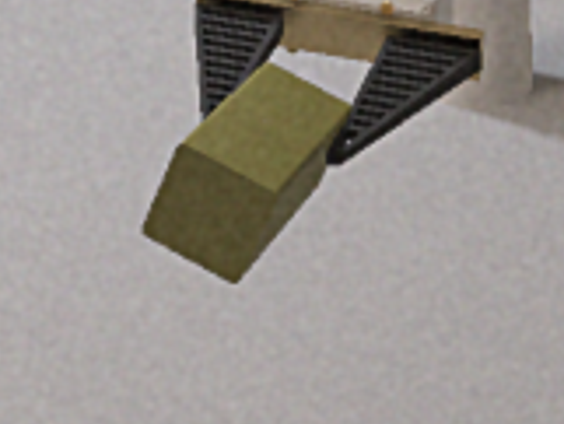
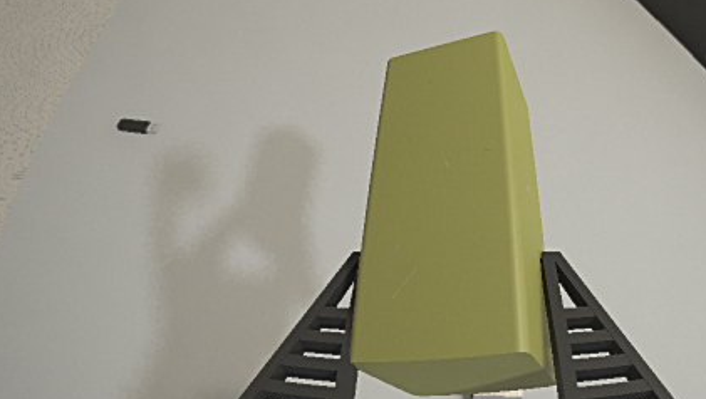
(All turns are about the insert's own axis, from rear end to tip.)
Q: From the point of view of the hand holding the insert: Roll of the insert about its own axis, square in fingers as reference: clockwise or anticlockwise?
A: Anticlockwise
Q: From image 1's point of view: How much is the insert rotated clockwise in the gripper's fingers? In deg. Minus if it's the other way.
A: +19
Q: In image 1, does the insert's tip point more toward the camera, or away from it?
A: Toward
